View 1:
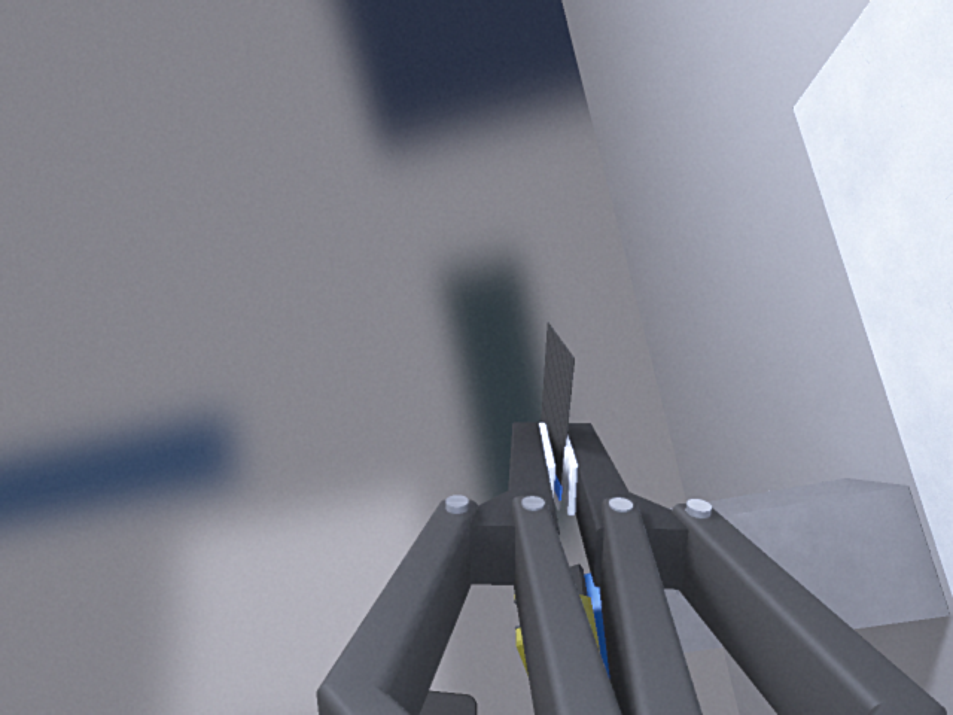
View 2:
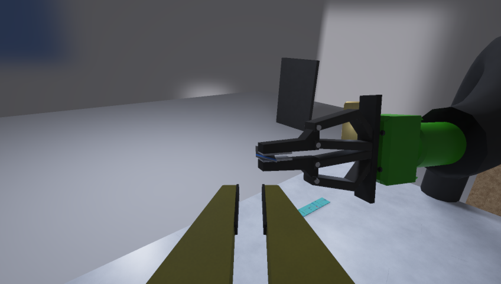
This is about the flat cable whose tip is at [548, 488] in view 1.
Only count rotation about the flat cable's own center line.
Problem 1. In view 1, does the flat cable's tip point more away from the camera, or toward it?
Away

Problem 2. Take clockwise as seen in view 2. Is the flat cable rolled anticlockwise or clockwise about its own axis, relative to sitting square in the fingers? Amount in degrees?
Clockwise, 16 degrees

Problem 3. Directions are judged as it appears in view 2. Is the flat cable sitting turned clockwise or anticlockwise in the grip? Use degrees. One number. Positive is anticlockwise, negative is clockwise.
-16
